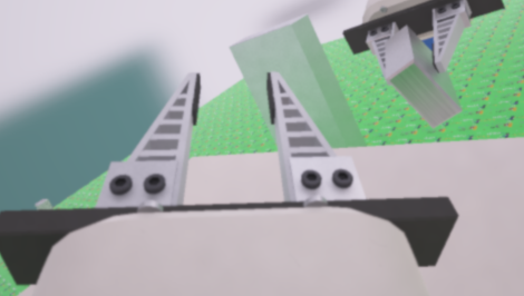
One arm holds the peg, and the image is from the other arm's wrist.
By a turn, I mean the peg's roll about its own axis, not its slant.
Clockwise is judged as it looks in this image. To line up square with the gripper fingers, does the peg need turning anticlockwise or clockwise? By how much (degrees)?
19° clockwise
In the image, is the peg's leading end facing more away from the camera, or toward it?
Toward
